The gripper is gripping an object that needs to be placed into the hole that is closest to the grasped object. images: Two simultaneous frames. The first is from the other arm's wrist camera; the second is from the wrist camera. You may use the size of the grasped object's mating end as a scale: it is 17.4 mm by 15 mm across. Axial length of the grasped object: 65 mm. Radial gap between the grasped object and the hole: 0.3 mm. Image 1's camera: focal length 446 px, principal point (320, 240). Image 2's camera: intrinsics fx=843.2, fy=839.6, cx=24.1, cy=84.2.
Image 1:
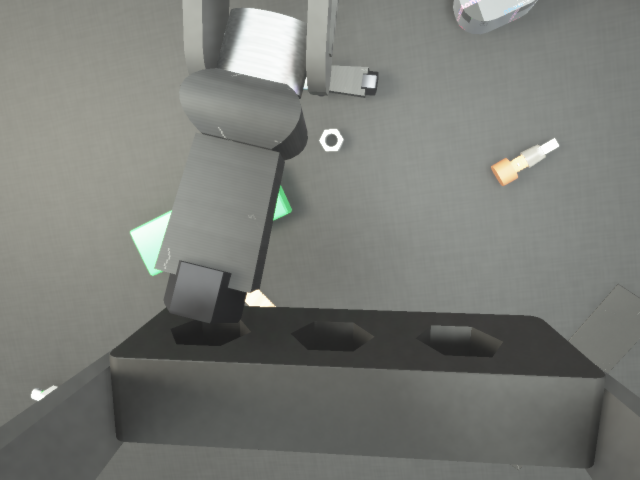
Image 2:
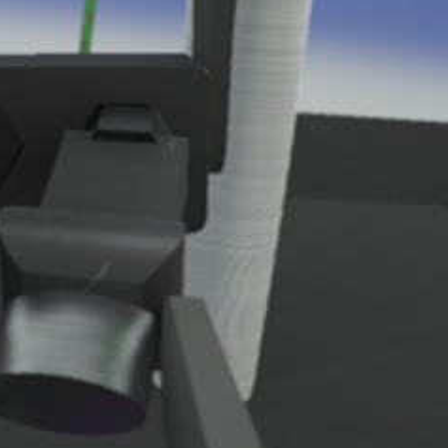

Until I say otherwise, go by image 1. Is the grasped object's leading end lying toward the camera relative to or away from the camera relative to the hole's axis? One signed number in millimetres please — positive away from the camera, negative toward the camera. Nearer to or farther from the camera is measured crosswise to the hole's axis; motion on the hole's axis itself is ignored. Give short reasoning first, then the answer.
Image 1: tip at (201, 313), hole at (210, 330)
Image 2: tip at (131, 143), hole at (121, 145)
Let g be the gap along the axis, d the offset away from image 1's camera, and s the offset to the right in image 1
s ≈ -1.8 mm
In image 1 it looks 3.8 mm out along the axis: 0.93 g + 0.37 d = 3.8
In image 2 it looks 0.2 mm out along the axis: 0.26 g + 0.97 d = 0.2
Solving: g = 4.5 mm, d = -1.0 mm
Final answer: -1.0

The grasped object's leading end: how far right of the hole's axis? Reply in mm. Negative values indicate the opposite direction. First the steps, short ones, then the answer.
Tip at (201, 313), hole at (210, 330)
Gap along the axis ≈ 4.5 mm
Pushed straight in, it lands at (201, 332)
Its miss has a component of 8.7 px left
Scale that way ≈ 4.74 px/mm
Offset = 8.7 / 4.74 = 1.8 mm
Final answer: -1.8

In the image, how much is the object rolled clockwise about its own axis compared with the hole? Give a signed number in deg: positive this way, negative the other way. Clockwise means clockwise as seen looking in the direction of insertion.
-1

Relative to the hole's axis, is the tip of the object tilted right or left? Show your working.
Tip at (201, 313)
50 mm back along its center line: (257, 88)
If it were straight, that would be at (190, 68)
The difference has a component of 67.9 px right
At about 4.97 px/mm, that's 67.9 / 4.97 = 13.7 mm
Its back end leans asin(13.7 / 50) = 16° that way, so its tip points left
Final answer: Left

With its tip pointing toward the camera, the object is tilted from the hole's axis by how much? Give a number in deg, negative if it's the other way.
8

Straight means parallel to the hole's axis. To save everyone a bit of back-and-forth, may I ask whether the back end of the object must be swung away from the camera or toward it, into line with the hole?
Toward
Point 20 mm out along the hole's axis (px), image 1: (206, 241)
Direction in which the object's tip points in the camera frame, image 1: [-0.24, 0.97, -0.02]
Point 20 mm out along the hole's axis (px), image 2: (132, 176)
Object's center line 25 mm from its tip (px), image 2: (111, 215)
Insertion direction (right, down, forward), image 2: [0.03, -0.17, 0.98]
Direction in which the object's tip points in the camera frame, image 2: [0.24, -0.38, 0.90]
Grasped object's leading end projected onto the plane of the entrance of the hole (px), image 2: (129, 137)

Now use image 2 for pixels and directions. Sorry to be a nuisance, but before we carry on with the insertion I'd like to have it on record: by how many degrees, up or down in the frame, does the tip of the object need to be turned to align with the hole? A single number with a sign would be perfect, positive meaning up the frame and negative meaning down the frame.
-12°

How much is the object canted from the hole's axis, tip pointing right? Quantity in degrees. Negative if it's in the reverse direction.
12

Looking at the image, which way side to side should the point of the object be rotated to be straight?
Left
